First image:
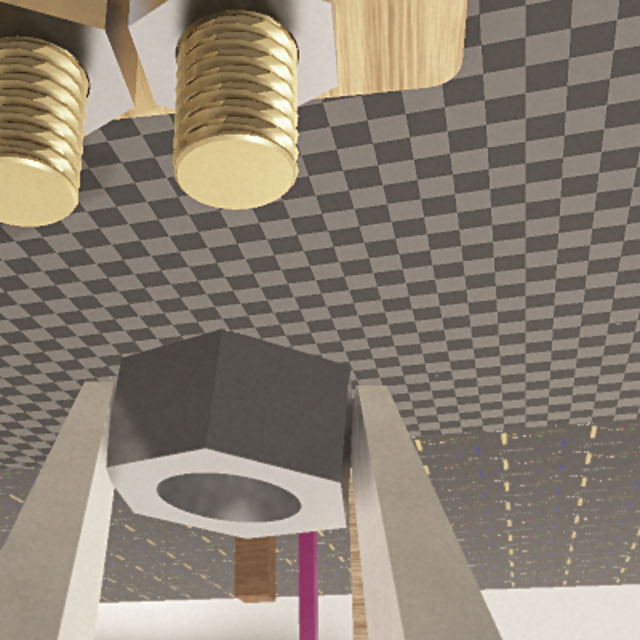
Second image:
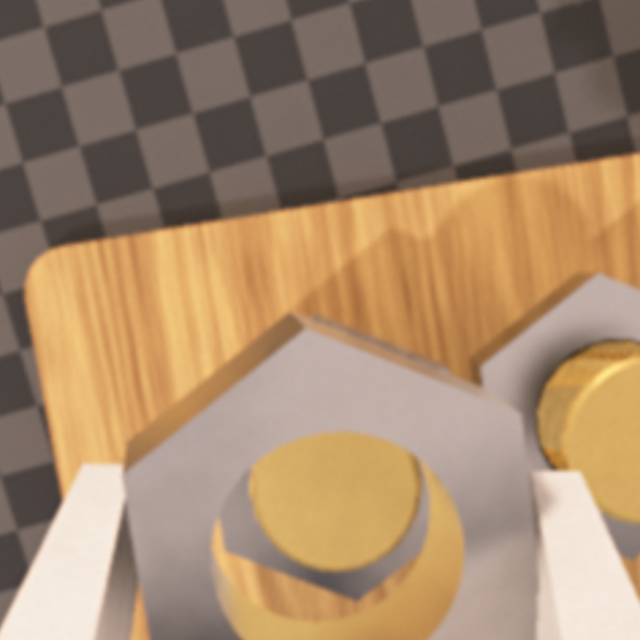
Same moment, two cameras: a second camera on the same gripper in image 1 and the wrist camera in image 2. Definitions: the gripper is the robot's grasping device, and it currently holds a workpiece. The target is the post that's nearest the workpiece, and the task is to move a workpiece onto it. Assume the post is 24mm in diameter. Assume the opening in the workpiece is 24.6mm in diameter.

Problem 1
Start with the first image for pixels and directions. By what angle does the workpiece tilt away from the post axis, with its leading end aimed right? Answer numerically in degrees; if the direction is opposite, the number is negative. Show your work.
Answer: Leading end at [242, 390]
20 mm back along its center line: [228, 497]
If it were straight, that would be at [240, 499]
The difference has a component of 12.2 px left
At about 5.94 px/mm, that's 12.2 / 5.94 = 2.1 mm
Its tail end leans asin(2.1 / 20) = 6° that way, so its leading end points right
=> 6

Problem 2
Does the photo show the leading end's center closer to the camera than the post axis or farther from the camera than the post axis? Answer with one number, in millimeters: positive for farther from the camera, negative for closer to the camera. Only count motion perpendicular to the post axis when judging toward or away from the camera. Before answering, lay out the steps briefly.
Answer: Leading end at [242, 390], post at [235, 176]
Gap along the axis ≈ 41.9 mm
Pushed straight on, it lands at [245, 188]
Its miss has a component of 11.5 px farther from the camera
Scale that way ≈ 3.13 px/mm
Offset = 11.5 / 3.13 = 3.7 mm
=> 3.7

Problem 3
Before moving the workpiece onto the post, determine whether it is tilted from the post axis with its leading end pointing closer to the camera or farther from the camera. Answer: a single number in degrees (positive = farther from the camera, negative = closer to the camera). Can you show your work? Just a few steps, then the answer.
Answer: If it were straight, the workpiece would be seen about 67° from end-on
It's seen about 65° from end-on
Its tail end leans 67 - 65 = 2° closer to the camera, so its leading end points farther from the camera
=> 2

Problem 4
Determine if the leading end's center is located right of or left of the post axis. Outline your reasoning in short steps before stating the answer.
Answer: Leading end at [242, 390], post at [235, 176]
Gap along the axis ≈ 41.9 mm
Pushed straight on, it lands at [245, 188]
Its miss has a component of 10.3 px right
Scale that way ≈ 5.28 px/mm
Offset = 10.3 / 5.28 = 2.0 mm
=> Right
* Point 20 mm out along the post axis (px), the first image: [233, 270]
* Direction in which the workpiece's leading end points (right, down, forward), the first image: [0.12, -0.92, 0.38]
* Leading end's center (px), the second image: [319, 513]
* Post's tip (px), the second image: [336, 489]
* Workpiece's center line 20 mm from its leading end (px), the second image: [338, 556]
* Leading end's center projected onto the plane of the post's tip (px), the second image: [322, 462]
